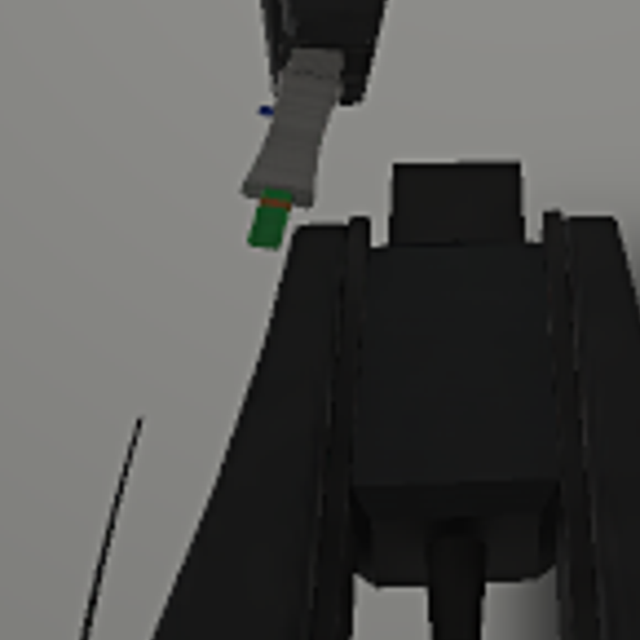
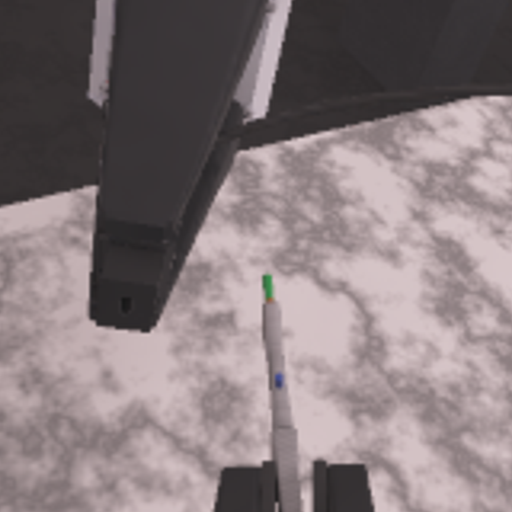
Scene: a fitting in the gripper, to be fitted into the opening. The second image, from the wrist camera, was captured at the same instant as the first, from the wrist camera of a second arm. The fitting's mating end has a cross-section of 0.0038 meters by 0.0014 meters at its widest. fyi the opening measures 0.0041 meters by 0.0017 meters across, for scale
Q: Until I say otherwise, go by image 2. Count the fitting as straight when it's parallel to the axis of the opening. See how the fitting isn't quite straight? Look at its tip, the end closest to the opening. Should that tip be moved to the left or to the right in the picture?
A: Right
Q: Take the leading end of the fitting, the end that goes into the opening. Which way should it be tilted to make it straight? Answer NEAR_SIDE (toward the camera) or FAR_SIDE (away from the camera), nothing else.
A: FAR_SIDE
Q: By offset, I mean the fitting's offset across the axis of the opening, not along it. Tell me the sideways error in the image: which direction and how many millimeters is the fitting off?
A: Right, 22 mm
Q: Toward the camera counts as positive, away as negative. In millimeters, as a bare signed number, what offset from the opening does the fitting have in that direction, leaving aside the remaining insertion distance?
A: 21
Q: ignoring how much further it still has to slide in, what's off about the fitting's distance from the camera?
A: it's too close
